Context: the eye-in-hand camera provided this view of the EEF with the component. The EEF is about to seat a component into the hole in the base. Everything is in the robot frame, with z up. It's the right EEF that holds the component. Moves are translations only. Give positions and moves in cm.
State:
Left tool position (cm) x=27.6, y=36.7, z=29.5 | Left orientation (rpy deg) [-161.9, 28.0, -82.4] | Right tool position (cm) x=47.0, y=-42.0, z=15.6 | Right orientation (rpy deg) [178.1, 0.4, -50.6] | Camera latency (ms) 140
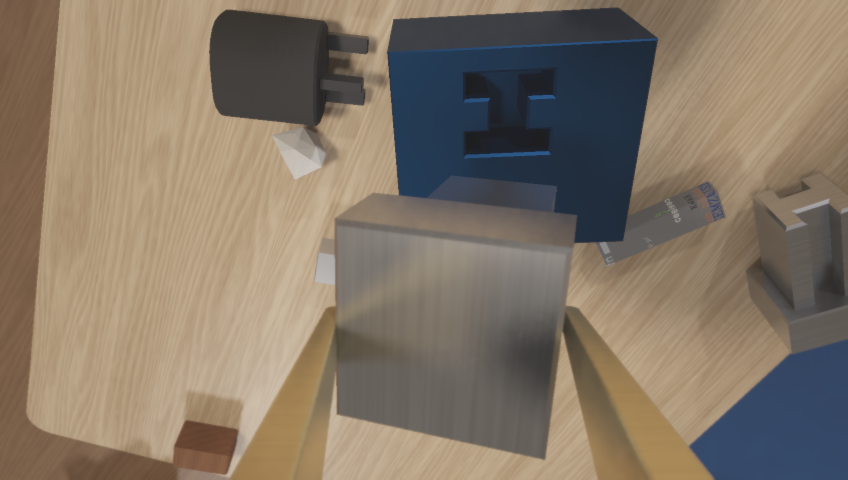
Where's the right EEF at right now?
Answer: x=47.0, y=-42.0, z=15.6

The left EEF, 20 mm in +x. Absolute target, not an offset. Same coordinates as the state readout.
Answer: x=29.6, y=36.7, z=29.5

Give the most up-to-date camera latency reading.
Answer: 140 ms
